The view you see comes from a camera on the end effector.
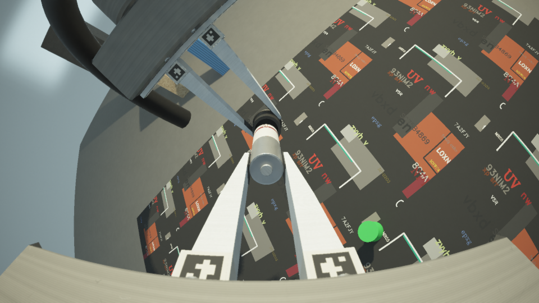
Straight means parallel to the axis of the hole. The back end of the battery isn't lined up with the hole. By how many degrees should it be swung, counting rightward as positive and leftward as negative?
-2°

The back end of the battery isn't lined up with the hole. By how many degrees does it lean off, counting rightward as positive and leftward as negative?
+2°
